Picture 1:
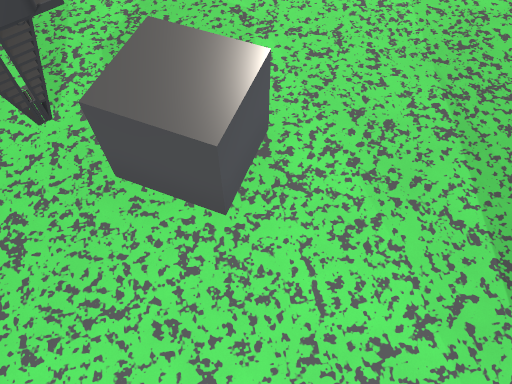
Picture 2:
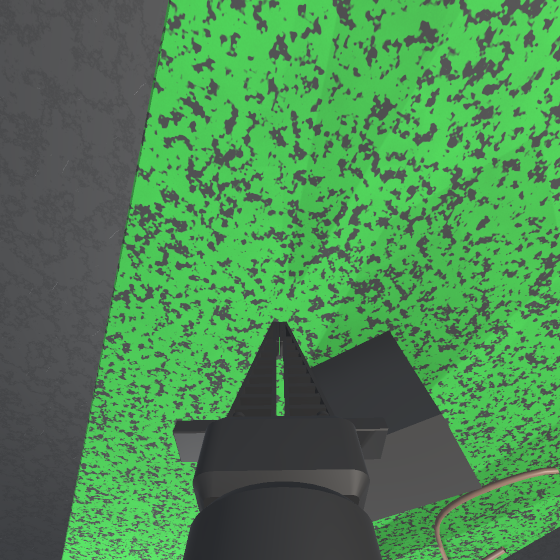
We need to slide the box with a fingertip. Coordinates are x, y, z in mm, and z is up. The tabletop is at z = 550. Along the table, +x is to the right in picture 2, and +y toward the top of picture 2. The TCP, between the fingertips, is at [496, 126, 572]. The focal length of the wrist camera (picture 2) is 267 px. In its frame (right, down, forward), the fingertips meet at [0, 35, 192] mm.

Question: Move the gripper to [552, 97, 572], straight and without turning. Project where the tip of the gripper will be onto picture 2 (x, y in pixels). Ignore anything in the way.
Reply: [351, 359]

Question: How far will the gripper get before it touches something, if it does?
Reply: About 55 mm
